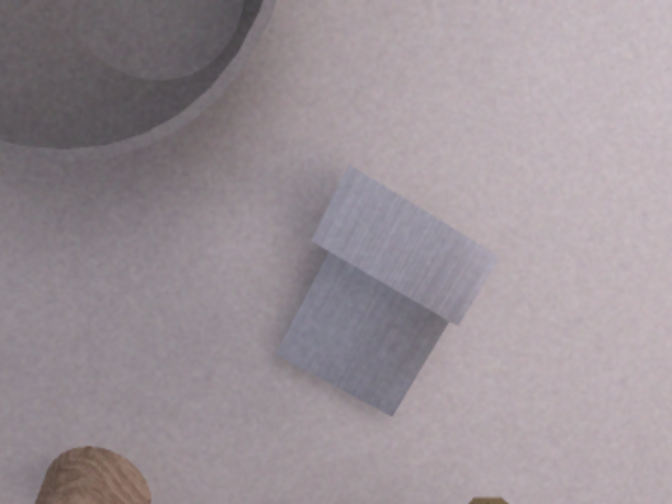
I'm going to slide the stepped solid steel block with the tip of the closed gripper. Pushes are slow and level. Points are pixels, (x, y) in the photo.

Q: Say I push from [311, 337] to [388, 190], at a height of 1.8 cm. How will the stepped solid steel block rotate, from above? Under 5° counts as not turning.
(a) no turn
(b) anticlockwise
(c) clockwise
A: c
